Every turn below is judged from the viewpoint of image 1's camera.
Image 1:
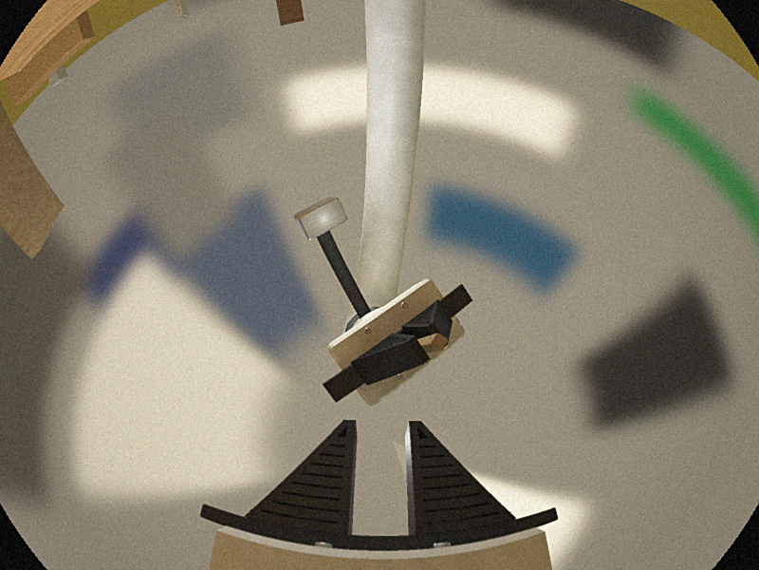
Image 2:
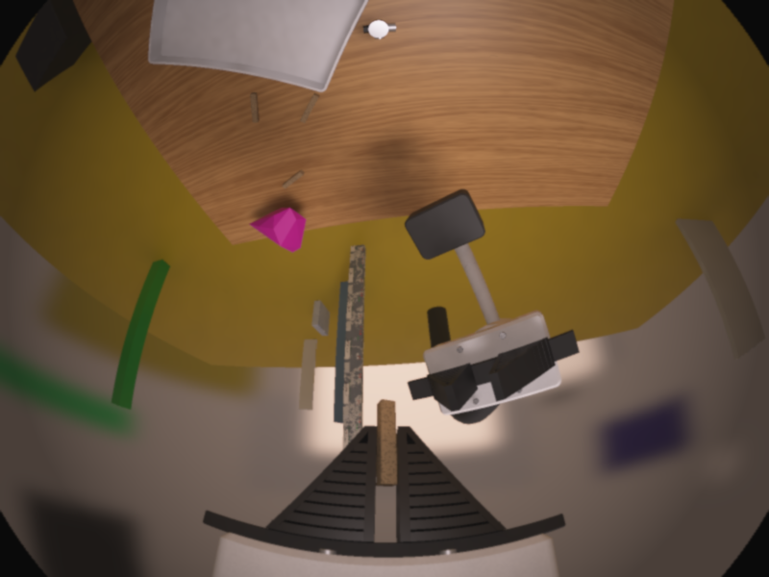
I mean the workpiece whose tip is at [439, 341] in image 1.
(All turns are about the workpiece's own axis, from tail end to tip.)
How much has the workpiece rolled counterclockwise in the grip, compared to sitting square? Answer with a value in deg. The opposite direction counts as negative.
19

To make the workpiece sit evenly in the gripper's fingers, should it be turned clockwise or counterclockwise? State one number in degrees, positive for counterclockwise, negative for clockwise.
-19
